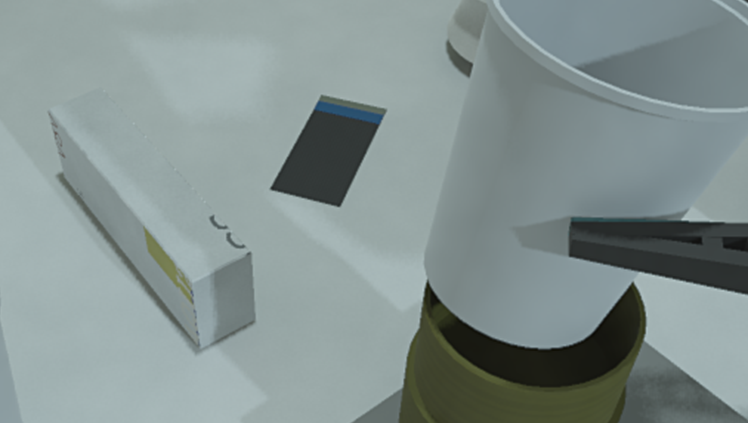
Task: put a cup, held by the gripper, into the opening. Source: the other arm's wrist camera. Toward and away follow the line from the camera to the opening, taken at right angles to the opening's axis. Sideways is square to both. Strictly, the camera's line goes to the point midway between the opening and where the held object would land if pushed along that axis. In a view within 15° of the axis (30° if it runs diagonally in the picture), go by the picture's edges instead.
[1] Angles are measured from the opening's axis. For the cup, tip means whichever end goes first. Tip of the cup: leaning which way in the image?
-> Left
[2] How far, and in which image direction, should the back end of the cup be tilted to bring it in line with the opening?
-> 9.5° to the left
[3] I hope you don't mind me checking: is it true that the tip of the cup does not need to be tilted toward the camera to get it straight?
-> Yes
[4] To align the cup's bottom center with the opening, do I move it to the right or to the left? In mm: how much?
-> 5.8 mm right
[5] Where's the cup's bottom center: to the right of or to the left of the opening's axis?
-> left
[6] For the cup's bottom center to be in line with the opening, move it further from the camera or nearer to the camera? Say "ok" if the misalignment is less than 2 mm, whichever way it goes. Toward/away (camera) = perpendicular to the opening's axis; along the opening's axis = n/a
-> ok
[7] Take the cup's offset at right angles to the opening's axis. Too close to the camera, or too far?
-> Too far.
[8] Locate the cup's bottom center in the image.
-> (513, 279)
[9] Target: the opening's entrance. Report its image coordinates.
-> (533, 303)
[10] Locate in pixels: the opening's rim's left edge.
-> (433, 279)
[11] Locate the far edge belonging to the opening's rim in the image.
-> (551, 232)
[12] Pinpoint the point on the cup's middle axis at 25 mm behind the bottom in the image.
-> (554, 195)
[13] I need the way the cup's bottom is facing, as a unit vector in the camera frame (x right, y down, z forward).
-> [-0.16, 0.69, 0.71]
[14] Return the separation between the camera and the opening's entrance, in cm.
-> 24.4 cm
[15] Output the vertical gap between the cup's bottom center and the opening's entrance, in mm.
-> 5.6
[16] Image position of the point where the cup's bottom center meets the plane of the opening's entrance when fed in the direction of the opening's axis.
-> (509, 294)
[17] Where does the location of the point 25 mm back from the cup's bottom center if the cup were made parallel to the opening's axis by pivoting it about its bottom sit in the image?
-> (532, 201)
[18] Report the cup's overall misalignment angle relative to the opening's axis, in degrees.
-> 12.9
